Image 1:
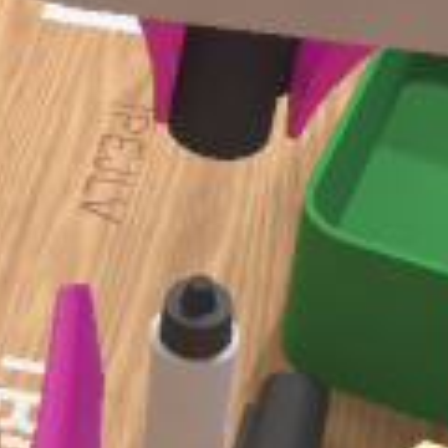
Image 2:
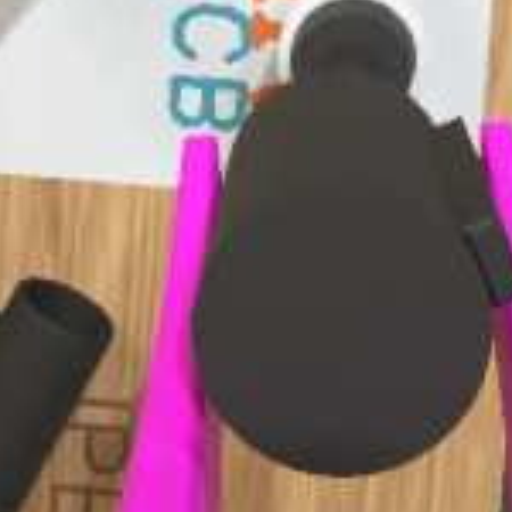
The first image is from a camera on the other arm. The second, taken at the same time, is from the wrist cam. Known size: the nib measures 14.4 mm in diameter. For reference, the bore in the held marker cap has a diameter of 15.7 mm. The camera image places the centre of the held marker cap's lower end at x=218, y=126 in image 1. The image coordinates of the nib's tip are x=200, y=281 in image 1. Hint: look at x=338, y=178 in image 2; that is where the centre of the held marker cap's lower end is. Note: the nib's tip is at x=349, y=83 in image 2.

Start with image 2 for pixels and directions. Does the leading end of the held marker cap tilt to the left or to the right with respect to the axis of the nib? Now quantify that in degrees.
Left, 2°
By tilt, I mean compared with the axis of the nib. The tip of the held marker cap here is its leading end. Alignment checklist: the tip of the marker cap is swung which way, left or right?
left
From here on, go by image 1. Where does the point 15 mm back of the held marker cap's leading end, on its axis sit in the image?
x=230, y=57
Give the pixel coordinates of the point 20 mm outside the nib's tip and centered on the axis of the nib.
x=209, y=202
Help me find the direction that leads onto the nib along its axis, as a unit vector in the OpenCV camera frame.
[-0.10, 0.79, 0.60]
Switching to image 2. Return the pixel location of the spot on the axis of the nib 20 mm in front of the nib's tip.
x=343, y=128
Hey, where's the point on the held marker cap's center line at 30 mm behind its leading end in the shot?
x=340, y=298
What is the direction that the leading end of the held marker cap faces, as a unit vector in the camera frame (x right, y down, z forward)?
[0.01, -0.10, 0.99]
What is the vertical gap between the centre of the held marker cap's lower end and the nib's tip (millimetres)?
37.5 mm
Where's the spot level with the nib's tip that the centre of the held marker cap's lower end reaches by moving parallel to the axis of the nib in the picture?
x=350, y=83
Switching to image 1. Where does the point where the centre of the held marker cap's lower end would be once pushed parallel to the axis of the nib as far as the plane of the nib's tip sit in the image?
x=201, y=281
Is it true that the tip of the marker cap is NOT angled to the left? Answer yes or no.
no
